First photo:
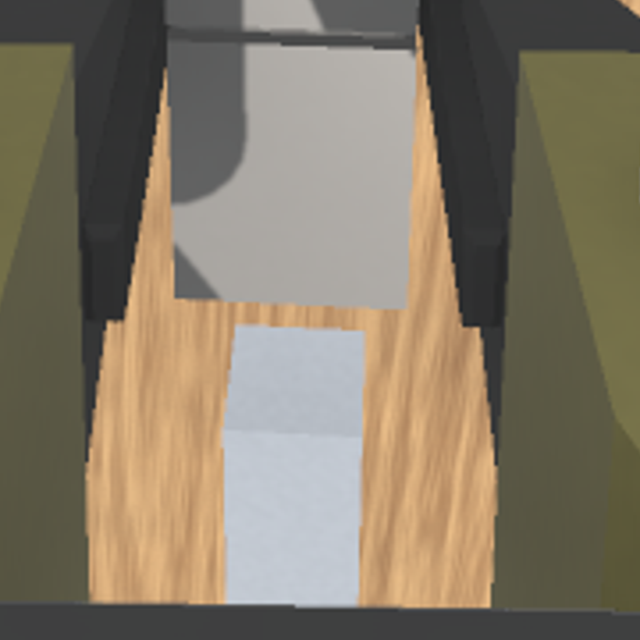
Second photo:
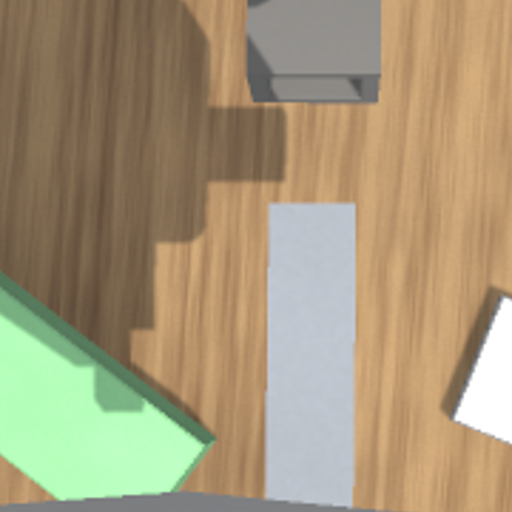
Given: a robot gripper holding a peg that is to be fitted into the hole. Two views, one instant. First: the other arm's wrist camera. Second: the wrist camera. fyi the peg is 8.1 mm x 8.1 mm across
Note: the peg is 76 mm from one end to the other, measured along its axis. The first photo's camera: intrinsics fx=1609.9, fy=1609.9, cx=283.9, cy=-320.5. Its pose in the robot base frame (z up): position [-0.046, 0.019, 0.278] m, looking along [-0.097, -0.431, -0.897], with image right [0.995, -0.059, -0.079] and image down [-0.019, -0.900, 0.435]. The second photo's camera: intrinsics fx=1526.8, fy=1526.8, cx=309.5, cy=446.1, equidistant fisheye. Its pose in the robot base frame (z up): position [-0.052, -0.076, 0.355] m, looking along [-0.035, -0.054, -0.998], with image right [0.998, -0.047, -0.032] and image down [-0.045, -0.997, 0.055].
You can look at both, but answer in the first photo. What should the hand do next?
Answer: It's lined up and straight, so push it straight in.
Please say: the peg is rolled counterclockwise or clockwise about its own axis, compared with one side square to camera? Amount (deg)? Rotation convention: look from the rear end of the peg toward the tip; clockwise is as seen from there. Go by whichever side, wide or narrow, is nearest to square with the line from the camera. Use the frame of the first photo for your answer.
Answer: counterclockwise, 3.1 deg
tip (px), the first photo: (296, 378)
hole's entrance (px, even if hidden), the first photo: (296, 223)
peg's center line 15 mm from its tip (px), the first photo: (295, 554)
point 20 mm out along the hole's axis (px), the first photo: (295, 476)
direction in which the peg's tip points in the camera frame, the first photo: [0.00, -0.92, -0.39]
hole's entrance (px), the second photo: (314, 89)
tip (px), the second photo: (313, 209)
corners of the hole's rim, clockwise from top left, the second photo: (267, 78), (360, 78), (358, 99), (271, 98)
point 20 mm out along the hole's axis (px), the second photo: (312, 293)
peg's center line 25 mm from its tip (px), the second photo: (310, 470)
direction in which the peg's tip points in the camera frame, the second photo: [0.01, -1.00, 0.00]
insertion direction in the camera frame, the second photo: [0.01, -1.00, 0.00]
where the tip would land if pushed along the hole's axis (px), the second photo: (314, 89)
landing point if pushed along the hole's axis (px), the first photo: (296, 223)
